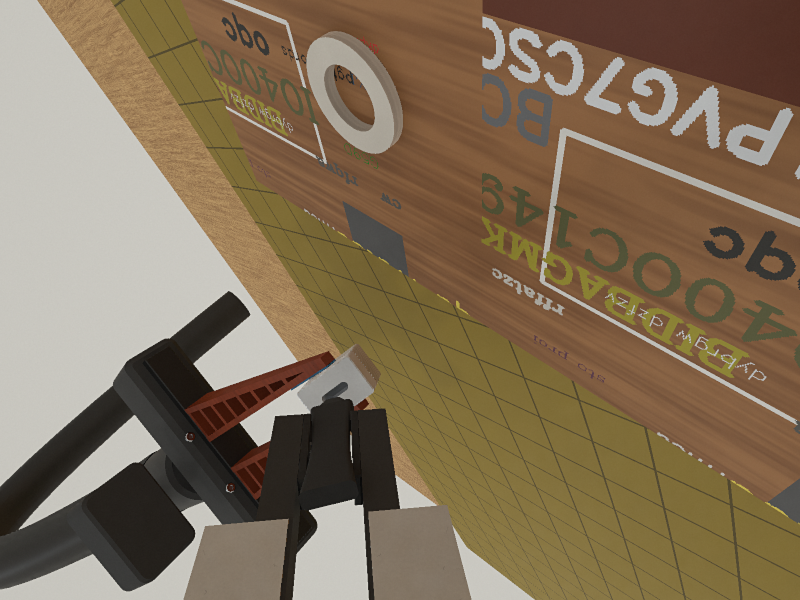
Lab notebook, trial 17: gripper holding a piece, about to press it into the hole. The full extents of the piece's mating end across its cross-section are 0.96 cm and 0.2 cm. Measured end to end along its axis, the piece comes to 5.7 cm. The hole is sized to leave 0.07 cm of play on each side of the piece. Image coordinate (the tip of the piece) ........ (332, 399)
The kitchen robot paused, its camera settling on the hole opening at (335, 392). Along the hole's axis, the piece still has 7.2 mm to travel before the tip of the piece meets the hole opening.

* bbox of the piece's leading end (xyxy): [325, 396, 339, 402]
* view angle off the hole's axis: 19°
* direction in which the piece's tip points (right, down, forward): [-0.10, -0.22, 0.97]
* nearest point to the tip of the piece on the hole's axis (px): (331, 398)
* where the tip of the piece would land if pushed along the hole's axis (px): (336, 393)
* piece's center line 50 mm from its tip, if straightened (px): (294, 458)
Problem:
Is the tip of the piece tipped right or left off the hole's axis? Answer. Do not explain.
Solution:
left
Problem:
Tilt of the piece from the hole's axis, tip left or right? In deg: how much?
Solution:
left, 10°
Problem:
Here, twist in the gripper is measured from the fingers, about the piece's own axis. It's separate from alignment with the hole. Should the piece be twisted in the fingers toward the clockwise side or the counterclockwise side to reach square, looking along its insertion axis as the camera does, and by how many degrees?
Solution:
the clockwise side, 10 degrees
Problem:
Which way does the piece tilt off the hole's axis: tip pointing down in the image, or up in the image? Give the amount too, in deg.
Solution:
up, 6°
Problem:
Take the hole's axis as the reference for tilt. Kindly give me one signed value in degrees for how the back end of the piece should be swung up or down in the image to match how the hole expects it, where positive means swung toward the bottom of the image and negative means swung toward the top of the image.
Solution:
-6°
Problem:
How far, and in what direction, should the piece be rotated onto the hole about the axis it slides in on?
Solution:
25 degrees counterclockwise
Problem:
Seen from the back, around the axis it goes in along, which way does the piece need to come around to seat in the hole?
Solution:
Counterclockwise
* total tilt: 12°
